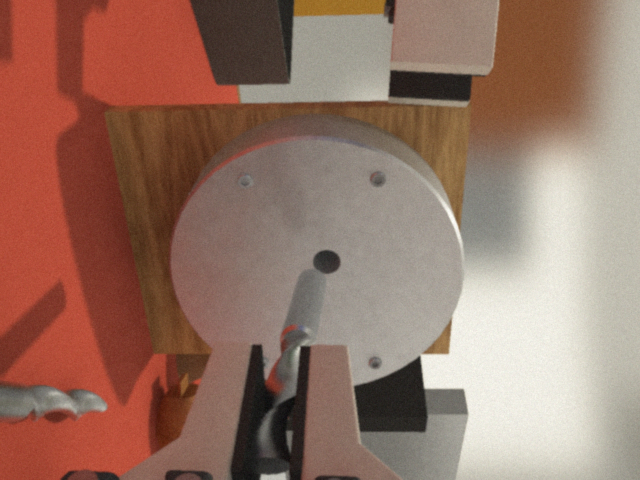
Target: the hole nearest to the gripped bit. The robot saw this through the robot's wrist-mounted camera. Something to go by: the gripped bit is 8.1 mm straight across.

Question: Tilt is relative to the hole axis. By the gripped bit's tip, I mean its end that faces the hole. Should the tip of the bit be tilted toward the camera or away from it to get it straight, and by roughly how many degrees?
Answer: Toward the camera, 7°
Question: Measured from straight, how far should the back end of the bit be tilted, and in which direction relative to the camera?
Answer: 7°, away from the camera
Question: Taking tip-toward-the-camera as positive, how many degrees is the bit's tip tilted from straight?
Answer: -7 degrees
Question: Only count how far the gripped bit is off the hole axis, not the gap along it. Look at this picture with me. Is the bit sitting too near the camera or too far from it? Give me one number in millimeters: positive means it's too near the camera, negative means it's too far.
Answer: +3 mm
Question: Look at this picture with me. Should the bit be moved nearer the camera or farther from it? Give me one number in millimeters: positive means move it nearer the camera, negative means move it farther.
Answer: -3 mm
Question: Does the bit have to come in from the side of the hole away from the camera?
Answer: No
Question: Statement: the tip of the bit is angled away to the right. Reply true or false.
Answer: true
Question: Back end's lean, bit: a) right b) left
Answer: b
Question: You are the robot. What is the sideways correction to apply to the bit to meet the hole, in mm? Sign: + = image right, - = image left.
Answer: +4 mm
